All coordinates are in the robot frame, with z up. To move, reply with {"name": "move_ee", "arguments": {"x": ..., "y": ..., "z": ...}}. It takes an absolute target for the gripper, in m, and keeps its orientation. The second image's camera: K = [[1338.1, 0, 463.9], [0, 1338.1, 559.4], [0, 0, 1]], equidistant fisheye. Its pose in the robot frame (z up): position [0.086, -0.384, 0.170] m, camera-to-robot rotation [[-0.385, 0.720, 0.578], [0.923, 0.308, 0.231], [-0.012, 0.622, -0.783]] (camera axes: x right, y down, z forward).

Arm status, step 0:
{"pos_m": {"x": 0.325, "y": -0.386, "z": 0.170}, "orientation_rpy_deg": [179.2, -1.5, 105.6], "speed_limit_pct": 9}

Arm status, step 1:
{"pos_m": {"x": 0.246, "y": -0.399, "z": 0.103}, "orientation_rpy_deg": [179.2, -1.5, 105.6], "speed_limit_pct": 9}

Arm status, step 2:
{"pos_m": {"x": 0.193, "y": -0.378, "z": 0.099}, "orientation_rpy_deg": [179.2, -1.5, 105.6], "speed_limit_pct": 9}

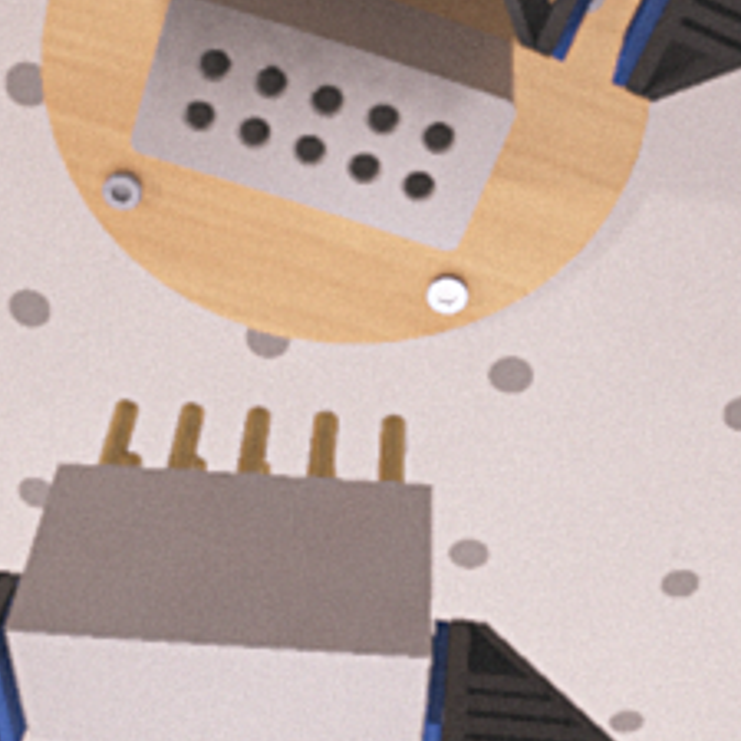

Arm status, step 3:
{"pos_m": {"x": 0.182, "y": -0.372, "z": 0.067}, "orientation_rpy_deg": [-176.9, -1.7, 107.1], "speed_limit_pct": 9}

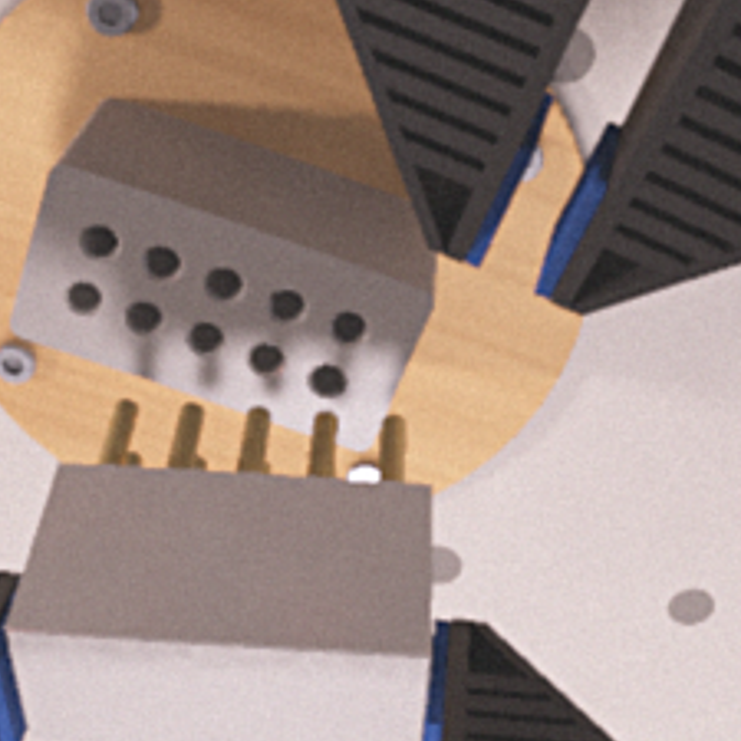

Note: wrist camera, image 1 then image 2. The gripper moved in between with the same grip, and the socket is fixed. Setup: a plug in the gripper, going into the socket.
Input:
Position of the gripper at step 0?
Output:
{"x": 0.325, "y": -0.386, "z": 0.170}
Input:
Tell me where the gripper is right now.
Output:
{"x": 0.182, "y": -0.372, "z": 0.067}
